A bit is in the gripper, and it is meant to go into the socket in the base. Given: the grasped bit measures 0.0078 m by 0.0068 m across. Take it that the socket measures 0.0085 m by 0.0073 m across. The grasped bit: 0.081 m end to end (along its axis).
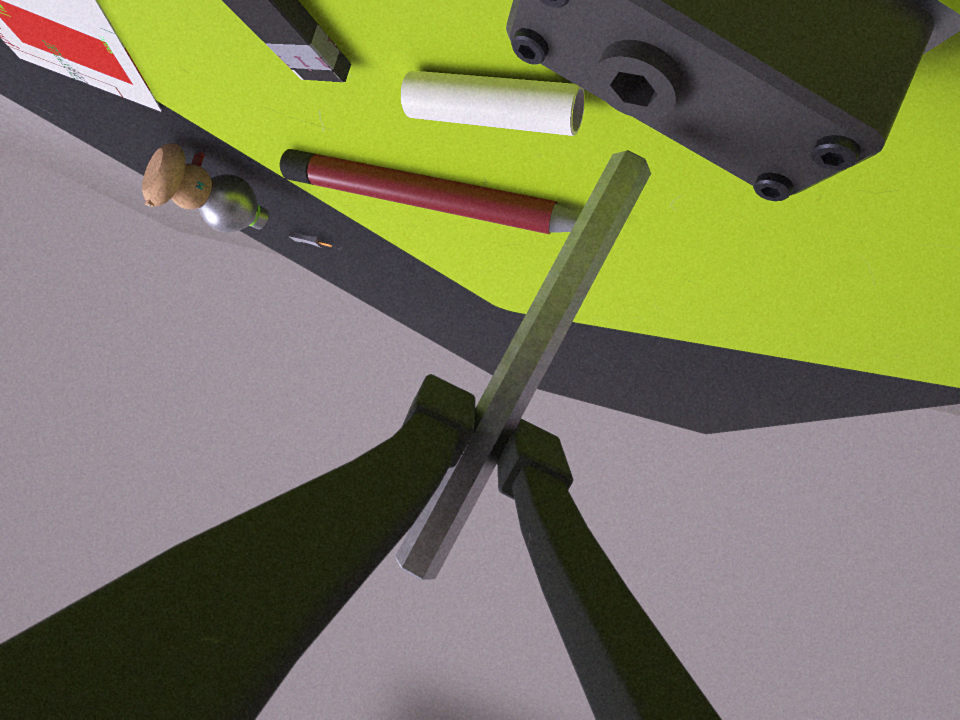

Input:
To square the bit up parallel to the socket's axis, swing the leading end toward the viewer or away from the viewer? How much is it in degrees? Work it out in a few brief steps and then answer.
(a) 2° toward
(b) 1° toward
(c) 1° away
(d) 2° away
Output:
If it were straight, the bit would be seen about 61° from end-on
It's seen about 63° from end-on
Its tail end leans 63 - 61 = 2° away from the viewer, so its leading end points toward the viewer
Answer: d
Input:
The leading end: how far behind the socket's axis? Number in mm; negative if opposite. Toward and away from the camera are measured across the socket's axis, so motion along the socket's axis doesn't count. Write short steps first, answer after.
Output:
Leading end at (633, 161), socket at (633, 89)
Gap along the axis ≈ 6.1 mm
Pushed straight in, it lands at (646, 132)
Its miss has a component of 33.5 px away from the viewer
Scale that way ≈ 3.48 px/mm
Offset = 33.5 / 3.48 = 9.6 mm
Answer: 9.6
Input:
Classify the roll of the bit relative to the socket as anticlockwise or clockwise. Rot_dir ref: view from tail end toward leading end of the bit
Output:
Clockwise
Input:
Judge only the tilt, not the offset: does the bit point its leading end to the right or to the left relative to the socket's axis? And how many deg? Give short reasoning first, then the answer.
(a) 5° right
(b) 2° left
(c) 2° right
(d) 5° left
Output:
Leading end at (633, 161)
50 mm back along its center line: (501, 407)
If it were straight, that would be at (512, 412)
The difference has a component of 11.8 px to the left
At about 5.84 px/mm, that's 11.8 / 5.84 = 2.0 mm
Its tail end leans asin(2.0 / 50) = 2° that way, so its leading end points to the right
Answer: c
